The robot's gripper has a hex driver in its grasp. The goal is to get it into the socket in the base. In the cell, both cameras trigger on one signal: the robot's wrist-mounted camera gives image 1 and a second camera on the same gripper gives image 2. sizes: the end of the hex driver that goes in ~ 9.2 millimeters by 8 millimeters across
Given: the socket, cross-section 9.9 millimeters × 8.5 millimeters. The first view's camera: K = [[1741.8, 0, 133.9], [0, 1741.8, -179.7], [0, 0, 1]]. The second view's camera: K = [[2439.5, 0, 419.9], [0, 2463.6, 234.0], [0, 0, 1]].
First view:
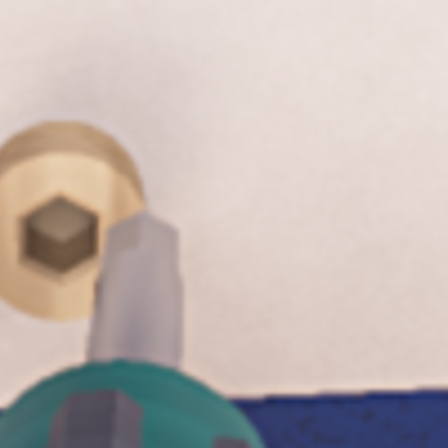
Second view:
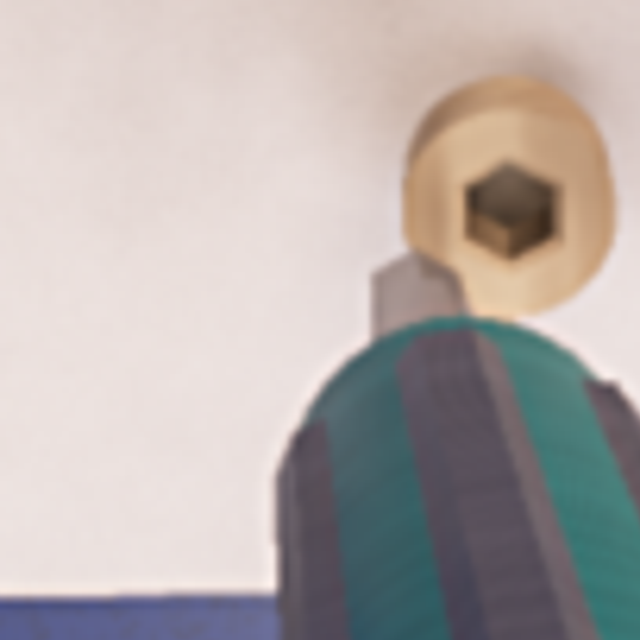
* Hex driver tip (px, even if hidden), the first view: (142,246)
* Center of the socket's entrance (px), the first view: (61,238)
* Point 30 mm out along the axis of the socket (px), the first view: (63,355)
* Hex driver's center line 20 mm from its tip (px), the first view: (135,338)
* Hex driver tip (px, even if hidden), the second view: (414,296)
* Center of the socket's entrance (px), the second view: (509,216)
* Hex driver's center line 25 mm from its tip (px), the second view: (436,387)
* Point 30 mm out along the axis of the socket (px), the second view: (517,332)
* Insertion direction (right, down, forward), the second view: [0.01, -0.32, 0.95]
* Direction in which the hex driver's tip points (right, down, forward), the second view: [-0.07, -0.26, 0.96]
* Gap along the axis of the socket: 11.7 mm
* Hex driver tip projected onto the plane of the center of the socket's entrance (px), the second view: (415,252)
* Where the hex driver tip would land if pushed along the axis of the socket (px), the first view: (137,207)

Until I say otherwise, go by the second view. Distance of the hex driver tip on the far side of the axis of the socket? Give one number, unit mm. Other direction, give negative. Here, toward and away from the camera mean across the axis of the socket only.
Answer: 3.4

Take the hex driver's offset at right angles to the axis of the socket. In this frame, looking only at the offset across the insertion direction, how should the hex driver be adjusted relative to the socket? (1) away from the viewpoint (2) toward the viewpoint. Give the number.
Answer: 2

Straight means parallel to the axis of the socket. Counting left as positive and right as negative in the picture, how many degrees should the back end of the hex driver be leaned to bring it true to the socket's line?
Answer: 5°

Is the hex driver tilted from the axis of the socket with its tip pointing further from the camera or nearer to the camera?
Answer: Further

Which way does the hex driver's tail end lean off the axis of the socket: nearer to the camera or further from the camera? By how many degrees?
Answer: 3 degrees nearer
